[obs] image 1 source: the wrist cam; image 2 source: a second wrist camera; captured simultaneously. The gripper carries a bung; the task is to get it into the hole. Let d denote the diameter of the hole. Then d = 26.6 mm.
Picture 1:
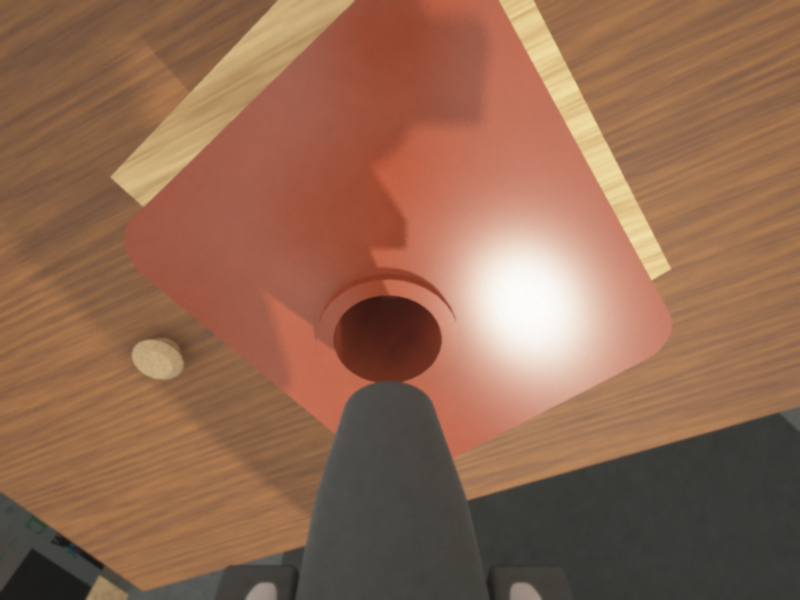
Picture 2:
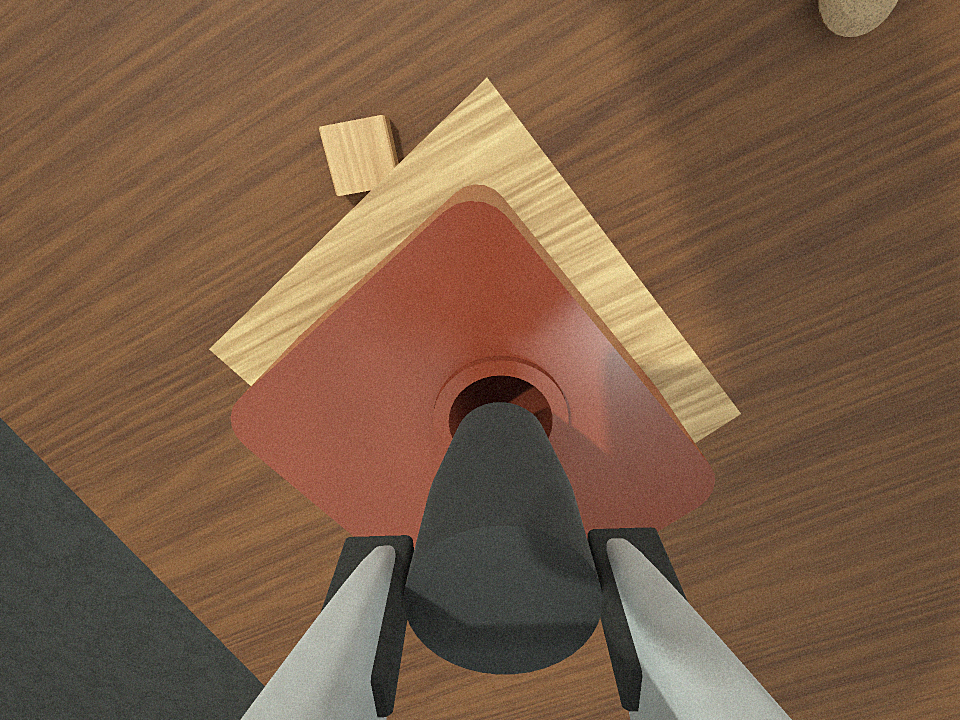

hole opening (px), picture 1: (387, 342)
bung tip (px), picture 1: (389, 415)
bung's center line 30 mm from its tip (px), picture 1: (391, 563)
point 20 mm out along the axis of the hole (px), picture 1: (387, 400)
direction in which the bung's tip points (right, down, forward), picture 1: [-0.02, -0.51, 0.86]
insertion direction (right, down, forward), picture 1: [-0.01, -0.50, 0.87]
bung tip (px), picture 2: (500, 442)
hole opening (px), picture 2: (500, 422)
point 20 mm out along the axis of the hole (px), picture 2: (502, 468)
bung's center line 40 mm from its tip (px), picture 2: (502, 585)
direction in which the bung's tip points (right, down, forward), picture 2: [0.03, -0.38, 0.92]
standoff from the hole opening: 18.6 mm
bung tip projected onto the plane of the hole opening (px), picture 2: (498, 402)
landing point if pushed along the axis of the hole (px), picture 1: (389, 360)
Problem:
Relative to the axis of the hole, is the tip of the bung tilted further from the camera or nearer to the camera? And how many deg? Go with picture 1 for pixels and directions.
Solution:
nearer, 1°
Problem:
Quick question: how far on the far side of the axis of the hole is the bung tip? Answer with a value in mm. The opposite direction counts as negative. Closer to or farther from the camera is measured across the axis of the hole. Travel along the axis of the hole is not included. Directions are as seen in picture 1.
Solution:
5.7
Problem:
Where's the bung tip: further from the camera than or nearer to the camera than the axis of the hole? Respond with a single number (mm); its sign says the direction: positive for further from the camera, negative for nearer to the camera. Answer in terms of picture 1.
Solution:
5.7
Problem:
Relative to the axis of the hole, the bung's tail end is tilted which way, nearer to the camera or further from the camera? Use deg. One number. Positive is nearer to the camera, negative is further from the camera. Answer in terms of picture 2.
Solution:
1
